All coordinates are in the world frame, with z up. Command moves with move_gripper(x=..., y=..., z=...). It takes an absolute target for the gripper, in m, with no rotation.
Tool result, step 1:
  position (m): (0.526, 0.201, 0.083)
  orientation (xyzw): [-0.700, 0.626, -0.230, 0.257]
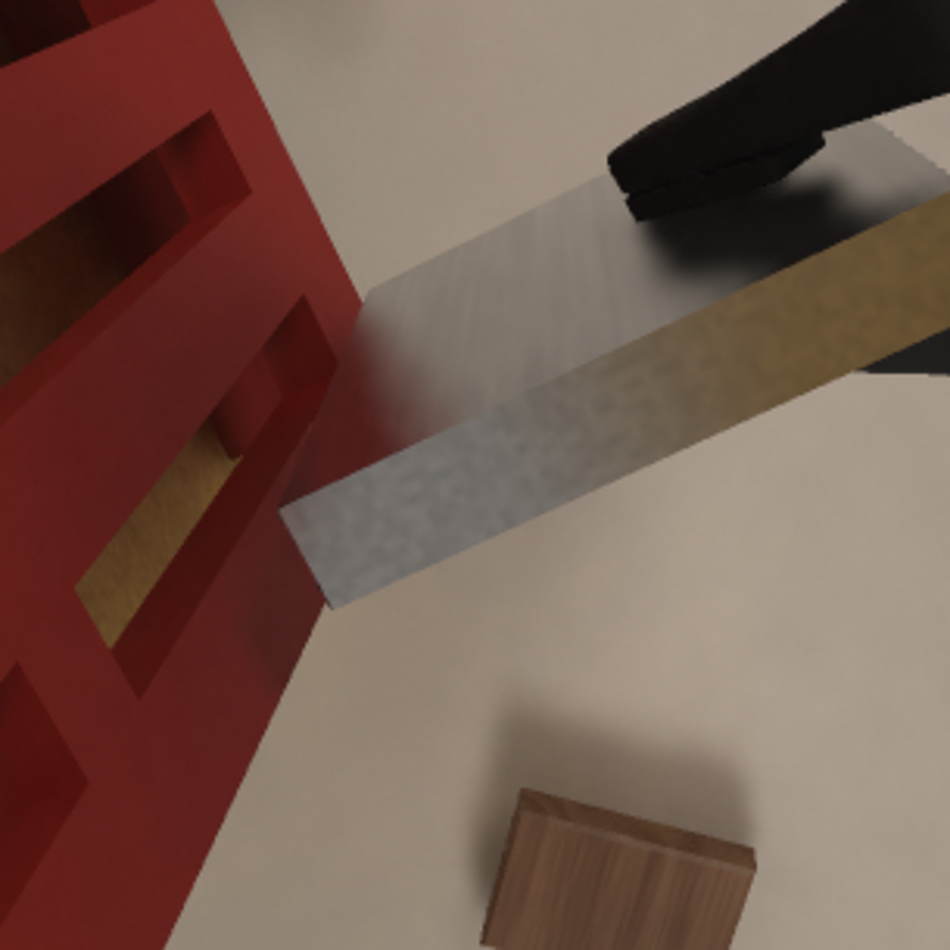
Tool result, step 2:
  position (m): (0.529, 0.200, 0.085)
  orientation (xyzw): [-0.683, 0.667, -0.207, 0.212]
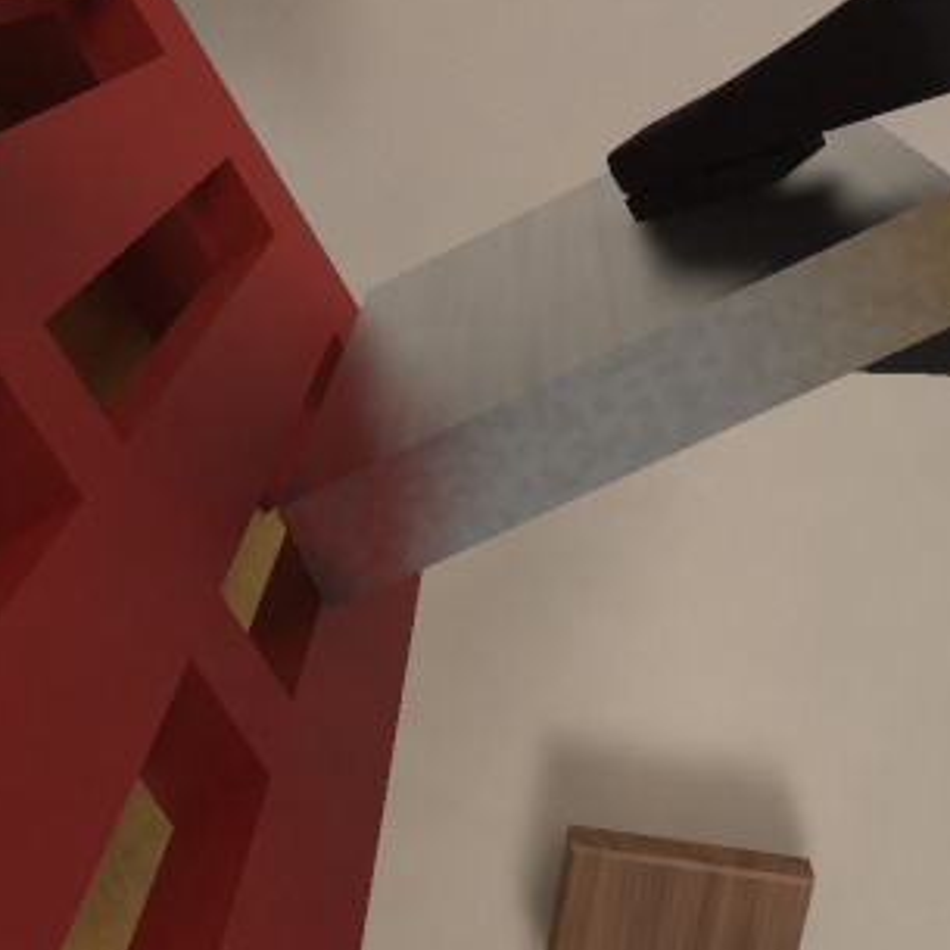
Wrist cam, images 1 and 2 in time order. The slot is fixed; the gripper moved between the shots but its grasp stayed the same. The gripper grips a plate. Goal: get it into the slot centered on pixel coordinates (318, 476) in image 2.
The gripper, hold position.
move_gripper(x=0.529, y=0.200, z=0.085)

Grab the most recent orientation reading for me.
[-0.683, 0.667, -0.207, 0.212]

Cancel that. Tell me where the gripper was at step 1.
(0.526, 0.201, 0.083)
